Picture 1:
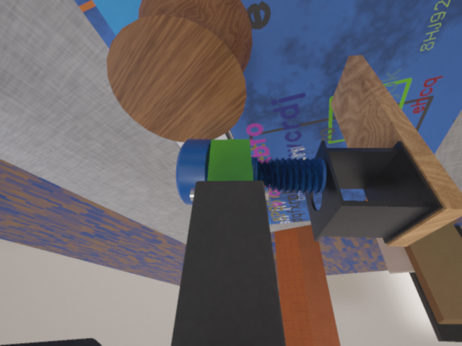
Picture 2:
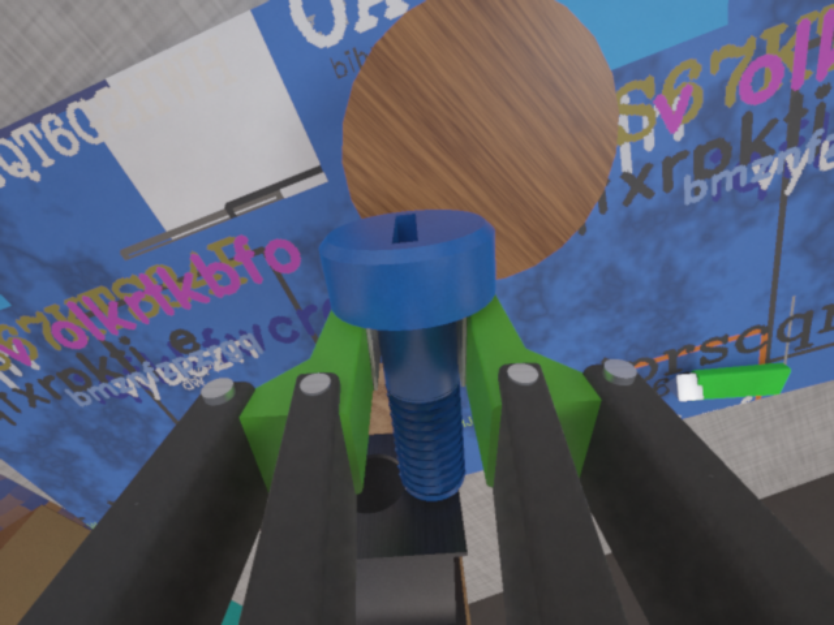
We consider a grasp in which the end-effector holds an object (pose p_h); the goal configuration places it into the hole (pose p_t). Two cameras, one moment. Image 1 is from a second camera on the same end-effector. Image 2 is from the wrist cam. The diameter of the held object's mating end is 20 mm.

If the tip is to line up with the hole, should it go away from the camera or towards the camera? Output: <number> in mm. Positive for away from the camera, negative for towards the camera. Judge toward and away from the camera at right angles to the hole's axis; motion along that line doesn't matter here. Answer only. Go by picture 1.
+15.8
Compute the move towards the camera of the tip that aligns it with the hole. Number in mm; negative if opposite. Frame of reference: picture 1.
-15.8
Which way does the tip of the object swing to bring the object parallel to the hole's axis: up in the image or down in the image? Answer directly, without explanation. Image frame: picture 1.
Up
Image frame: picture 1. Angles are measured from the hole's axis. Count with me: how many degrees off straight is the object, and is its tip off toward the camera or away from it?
3 degrees, toward the camera.
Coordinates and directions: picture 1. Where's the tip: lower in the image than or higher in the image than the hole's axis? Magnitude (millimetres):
Higher, 10.0 mm
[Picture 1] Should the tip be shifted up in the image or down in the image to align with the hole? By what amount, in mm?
Down, 10.0 mm
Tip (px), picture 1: (320, 176)
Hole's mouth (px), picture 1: (315, 193)
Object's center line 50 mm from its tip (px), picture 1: (229, 173)
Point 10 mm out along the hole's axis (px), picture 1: (299, 193)
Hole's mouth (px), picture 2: (372, 481)
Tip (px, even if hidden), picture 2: (433, 473)
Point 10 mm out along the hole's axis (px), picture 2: (368, 458)
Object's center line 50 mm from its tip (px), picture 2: (416, 327)
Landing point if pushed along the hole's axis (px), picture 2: (433, 479)
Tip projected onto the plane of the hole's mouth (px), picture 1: (325, 176)
